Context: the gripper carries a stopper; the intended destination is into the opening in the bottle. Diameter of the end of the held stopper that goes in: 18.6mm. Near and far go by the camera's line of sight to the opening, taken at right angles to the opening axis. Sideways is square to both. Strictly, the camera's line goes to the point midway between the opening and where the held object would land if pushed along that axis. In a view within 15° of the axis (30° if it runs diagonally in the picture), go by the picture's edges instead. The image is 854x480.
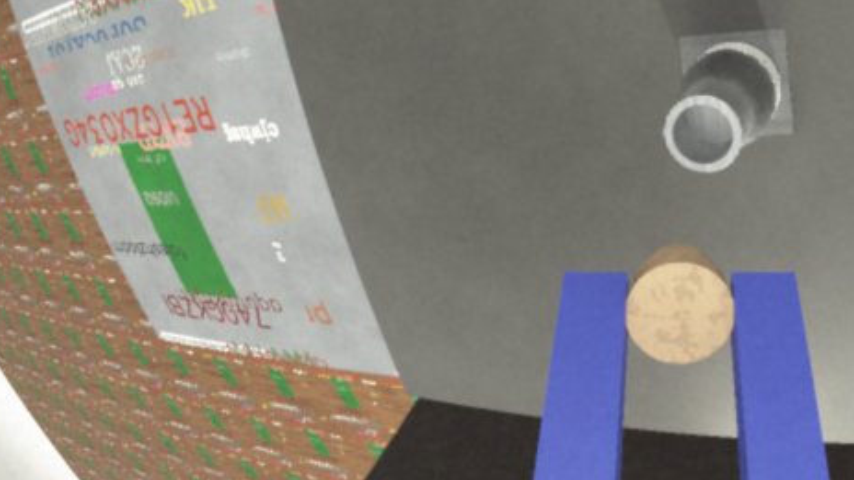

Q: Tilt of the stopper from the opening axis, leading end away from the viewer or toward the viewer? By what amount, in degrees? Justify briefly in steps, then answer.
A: Leading end at (678,275)
20 mm back along its center line: (679,309)
If it were straight, that would be at (653,324)
The difference has a component of 22.9 px toward the viewer
At about 4.5 px/mm, that's 22.9 / 4.5 = 5.1 mm
Its tail end leans asin(5.1 / 20) = 15° that way, so its leading end points away from the viewer
=> away, 15 degrees
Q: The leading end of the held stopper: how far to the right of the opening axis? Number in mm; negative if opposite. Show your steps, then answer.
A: Leading end at (678,275), opening at (702,134)
Gap along the axis ≈ 83.0 mm
Pushed straight in, it lands at (739,153)
Its miss has a component of 41.1 px to the right
Scale that way ≈ 3.22 px/mm
Offset = 41.1 / 3.22 = 12.8 mm
=> 12.8
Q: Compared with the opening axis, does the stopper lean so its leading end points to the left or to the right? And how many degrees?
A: left, 8 degrees
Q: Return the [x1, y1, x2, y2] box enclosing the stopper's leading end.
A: [644, 243, 712, 307]
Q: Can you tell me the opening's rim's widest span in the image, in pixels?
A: 62 px
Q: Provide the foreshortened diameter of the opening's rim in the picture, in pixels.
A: 58 px
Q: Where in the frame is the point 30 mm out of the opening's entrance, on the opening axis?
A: (681,165)
